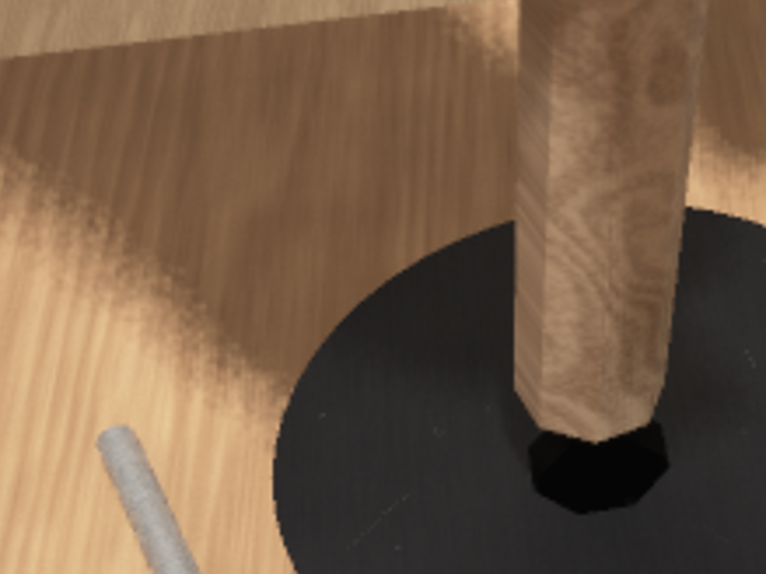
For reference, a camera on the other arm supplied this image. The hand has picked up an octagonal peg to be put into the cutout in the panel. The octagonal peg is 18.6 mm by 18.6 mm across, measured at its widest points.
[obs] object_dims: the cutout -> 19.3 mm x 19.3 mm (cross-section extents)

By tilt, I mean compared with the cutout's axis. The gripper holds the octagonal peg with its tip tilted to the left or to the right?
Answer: The tip is tilted to the left.
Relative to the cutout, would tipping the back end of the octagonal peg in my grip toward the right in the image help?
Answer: No
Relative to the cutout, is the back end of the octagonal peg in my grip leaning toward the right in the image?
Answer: Yes
